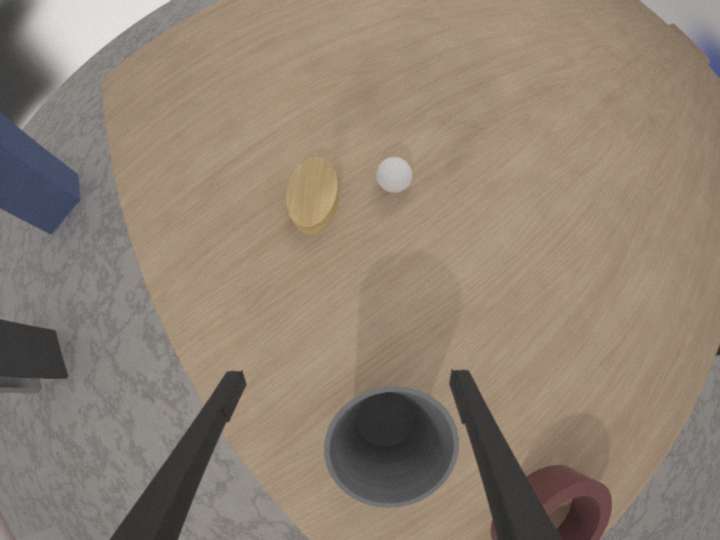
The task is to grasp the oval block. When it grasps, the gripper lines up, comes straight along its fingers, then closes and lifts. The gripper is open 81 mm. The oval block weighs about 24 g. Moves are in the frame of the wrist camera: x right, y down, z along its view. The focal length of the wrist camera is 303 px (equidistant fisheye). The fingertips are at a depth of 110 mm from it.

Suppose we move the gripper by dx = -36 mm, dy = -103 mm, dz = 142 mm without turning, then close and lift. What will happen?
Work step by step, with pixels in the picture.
Open fingertips: (265, 201) and (358, 196)
Their height above the table: 15 mm
Way in: clear.
The fingers overlap it by 5 mm from their tips.
Width at the pads: 42 mm
Once gripped, the pads press on it about 10° from head-on.
Weight: about 24 g
Center of mass: (313, 194)
The pads can hold that.
Answer: It's held firmly, and lifts cleanly.

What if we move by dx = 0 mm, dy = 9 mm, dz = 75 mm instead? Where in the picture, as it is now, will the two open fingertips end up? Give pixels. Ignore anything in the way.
(287, 351) and (415, 350)

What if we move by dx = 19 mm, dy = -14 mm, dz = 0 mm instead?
(288, 346) and (497, 339)

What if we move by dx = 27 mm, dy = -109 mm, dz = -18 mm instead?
(304, 85) and (521, 92)

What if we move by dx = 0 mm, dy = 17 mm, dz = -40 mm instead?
(207, 467) and (481, 473)
